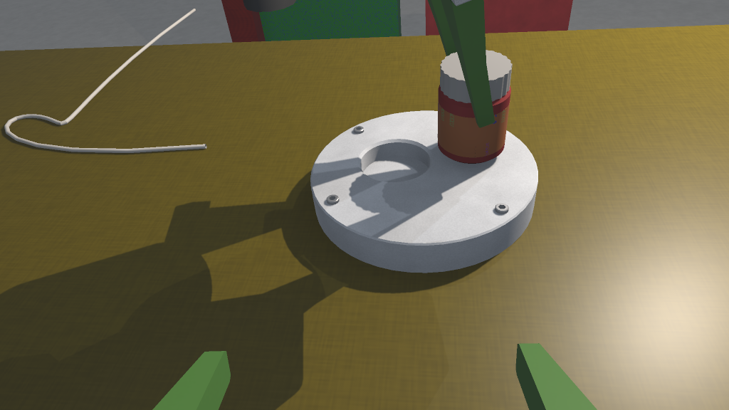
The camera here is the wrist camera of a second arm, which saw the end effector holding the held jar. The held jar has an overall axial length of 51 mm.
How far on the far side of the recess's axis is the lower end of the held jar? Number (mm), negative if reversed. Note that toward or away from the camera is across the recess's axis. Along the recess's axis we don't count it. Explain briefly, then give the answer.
Bottom at [470, 145], recess at [395, 159]
Gap along the axis ≈ 3.9 mm
Pushed straight in, it lands at [470, 151]
Its miss has a component of 6.9 px farther from the camera
Scale that way ≈ 0.97 px/mm
Offset = 6.9 / 0.97 = 7.1 mm
=> +7.1
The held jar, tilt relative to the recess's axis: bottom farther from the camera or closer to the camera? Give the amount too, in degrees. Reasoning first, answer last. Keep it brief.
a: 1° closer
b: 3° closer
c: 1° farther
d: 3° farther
Bottom at [470, 145]
20 mm back along its center line: [472, 116]
If it were straight, that would be at [472, 115]
The difference has a component of 0.8 px closer to the camera
At about 0.92 px/mm, that's 0.8 / 0.92 = 0.9 mm
Its upper end leans asin(0.9 / 20) = 3° that way, so its bottom points farther from the camera
=> d
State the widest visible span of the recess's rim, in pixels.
70
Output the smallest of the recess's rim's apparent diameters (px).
40
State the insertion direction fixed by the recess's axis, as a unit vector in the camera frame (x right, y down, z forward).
[0.08, 0.77, 0.63]
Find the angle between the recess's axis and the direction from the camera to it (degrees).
55
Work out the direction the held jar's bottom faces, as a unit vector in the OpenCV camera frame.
[0.08, 0.74, 0.67]
